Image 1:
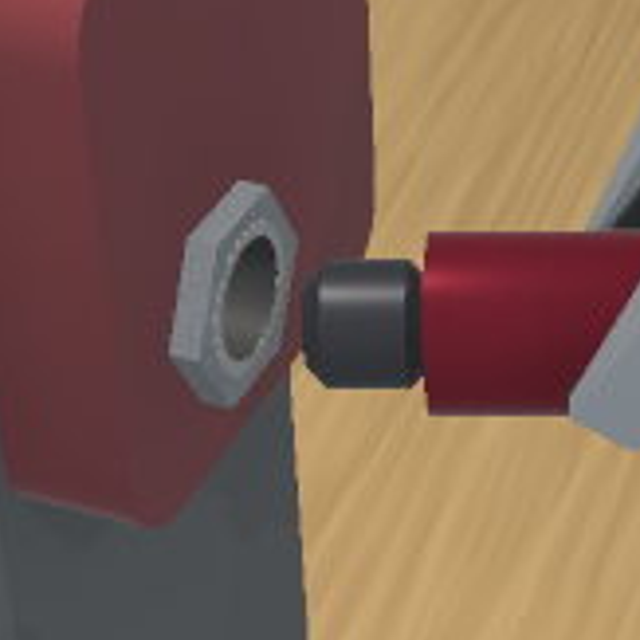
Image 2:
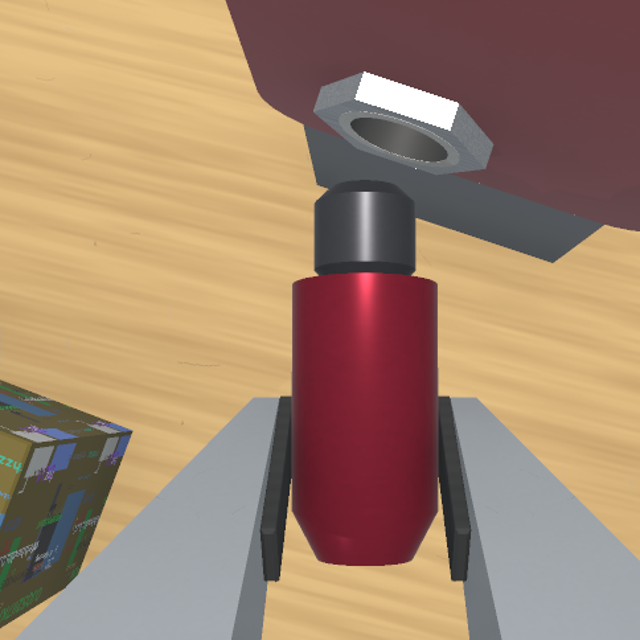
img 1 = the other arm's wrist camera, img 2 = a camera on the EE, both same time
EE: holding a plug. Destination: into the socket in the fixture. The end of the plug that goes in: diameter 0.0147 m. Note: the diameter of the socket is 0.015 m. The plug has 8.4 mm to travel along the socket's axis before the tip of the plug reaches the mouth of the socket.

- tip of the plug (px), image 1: (307, 324)
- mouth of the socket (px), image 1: (250, 298)
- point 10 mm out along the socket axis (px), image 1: (329, 315)
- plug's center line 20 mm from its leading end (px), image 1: (482, 323)
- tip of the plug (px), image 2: (364, 190)
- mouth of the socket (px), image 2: (399, 140)
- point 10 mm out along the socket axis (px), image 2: (377, 205)
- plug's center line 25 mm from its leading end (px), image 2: (364, 361)
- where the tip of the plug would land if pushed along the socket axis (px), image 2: (383, 135)
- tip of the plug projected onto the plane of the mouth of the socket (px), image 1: (241, 310)
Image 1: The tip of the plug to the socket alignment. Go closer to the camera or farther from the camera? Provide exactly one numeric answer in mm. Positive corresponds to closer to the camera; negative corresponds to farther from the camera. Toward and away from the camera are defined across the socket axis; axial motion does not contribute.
-1.9
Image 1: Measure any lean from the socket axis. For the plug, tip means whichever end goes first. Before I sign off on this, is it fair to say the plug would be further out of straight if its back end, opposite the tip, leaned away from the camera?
Yes
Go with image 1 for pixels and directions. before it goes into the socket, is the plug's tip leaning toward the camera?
yes
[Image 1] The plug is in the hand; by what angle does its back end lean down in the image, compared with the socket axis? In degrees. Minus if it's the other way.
-13
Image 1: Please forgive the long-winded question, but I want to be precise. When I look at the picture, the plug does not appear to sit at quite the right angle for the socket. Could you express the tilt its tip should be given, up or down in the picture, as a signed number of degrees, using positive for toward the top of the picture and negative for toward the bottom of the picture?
+13°
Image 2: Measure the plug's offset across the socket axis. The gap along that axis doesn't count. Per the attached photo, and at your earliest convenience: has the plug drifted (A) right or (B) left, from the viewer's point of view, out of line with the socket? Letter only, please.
B
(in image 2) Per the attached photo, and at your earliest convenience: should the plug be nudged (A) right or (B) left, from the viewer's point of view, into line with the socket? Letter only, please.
A
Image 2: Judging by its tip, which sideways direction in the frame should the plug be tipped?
Right
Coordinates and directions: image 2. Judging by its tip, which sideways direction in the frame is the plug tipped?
Left
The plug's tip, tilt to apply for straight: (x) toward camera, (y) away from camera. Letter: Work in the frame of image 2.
x
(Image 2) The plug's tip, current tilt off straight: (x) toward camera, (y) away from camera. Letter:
y
